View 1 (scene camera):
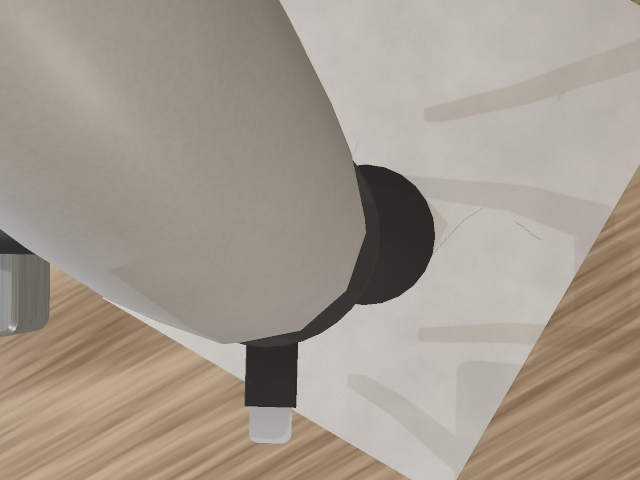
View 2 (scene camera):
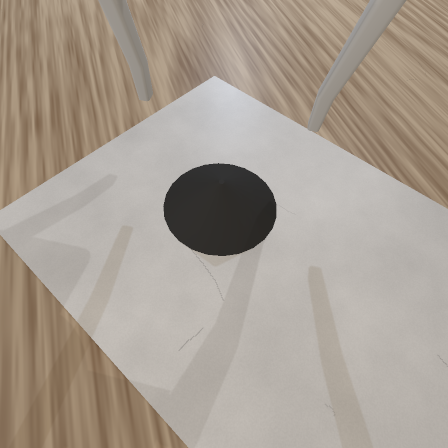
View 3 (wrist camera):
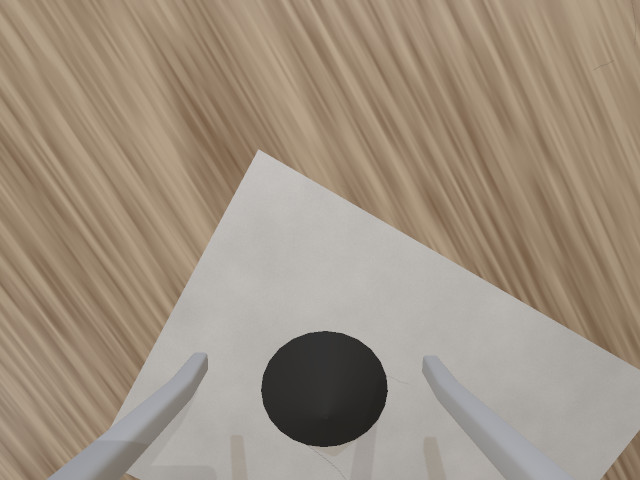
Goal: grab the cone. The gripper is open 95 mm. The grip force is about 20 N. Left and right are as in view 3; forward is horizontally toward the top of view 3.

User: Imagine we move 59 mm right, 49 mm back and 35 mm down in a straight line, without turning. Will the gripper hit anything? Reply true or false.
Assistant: true
